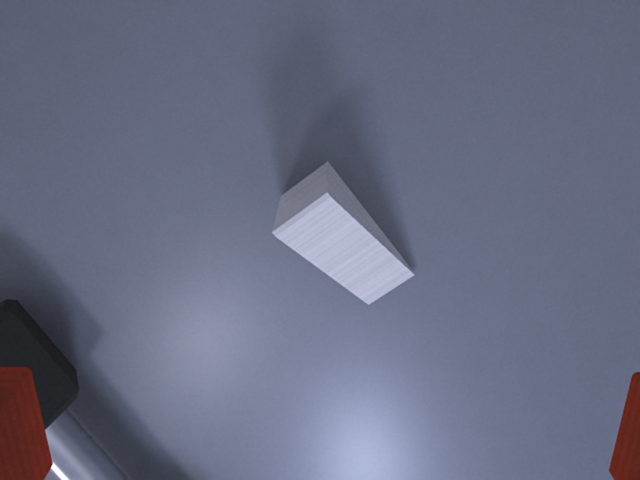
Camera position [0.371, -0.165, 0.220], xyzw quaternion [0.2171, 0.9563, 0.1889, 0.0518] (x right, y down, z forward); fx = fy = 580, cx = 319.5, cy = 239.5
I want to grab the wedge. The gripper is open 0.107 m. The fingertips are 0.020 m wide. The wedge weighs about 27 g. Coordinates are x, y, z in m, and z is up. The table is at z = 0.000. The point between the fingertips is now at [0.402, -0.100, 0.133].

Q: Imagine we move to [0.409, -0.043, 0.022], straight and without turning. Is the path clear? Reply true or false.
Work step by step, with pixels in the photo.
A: Path of the gripper's tip: [328, 420] to [376, 342]
Height above the table: 0.133 m to 0.022 m
Nothing is in the way.
Answer: true

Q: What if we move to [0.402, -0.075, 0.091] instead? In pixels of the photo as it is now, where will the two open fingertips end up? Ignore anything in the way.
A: [170, 379] and [569, 382]

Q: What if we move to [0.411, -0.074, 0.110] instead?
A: [120, 444] and [566, 448]

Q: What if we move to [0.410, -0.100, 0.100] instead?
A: [81, 336] and [523, 339]

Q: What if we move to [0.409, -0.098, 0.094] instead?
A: [99, 327] and [524, 330]
